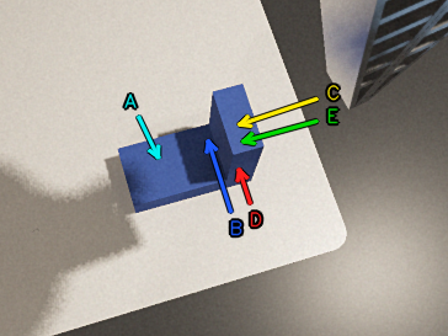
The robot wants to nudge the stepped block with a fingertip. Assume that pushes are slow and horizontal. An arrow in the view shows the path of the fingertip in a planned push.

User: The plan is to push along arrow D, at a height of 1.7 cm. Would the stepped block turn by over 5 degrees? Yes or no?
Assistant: Yes
